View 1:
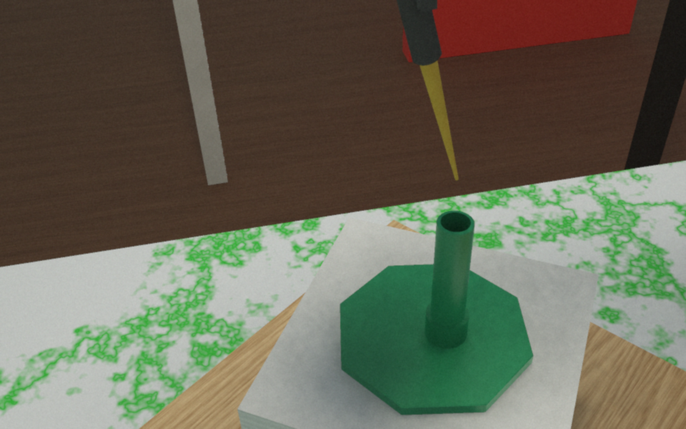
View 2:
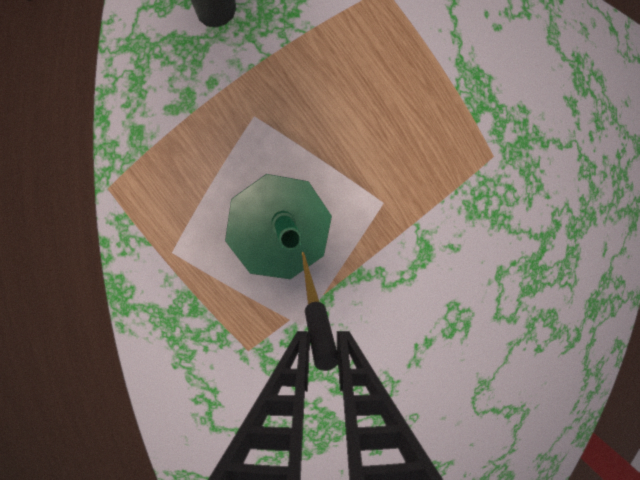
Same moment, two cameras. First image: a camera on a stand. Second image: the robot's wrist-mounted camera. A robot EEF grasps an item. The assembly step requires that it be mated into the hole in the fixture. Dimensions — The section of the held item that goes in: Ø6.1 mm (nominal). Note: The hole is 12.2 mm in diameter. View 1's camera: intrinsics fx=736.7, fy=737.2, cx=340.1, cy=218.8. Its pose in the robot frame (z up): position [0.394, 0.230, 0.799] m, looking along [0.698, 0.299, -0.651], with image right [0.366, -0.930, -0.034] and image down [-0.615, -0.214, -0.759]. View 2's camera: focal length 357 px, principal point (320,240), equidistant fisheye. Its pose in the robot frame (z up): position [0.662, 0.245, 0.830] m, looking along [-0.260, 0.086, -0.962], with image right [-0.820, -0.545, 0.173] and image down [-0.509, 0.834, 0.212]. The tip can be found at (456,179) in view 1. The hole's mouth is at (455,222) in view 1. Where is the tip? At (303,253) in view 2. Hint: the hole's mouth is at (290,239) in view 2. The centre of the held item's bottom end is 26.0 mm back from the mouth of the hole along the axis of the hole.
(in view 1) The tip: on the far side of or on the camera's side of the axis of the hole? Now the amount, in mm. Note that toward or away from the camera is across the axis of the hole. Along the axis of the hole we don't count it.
6 mm to the camera's side
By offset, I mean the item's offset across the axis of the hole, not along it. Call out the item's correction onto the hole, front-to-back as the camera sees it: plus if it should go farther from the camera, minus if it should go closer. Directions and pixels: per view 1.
+6 mm
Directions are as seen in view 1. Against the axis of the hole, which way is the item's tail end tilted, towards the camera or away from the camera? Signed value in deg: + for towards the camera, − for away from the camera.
4
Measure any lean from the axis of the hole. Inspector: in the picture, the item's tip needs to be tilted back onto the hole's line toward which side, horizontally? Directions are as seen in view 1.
Left
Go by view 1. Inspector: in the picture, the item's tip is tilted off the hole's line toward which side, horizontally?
Right
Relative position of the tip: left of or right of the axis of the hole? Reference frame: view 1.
Left
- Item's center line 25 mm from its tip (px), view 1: (444,126)
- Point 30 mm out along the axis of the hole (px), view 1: (461,161)
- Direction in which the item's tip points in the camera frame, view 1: [0.28, 0.71, 0.65]
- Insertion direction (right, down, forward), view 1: [0.03, 0.76, 0.65]
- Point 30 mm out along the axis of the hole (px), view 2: (295,250)
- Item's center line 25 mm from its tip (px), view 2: (307,276)
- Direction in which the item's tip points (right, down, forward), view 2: [-0.14, -0.45, 0.88]
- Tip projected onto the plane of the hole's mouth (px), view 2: (297,243)
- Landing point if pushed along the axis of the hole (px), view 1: (452,231)
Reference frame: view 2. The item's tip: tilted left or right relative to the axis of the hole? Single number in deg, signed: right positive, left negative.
1
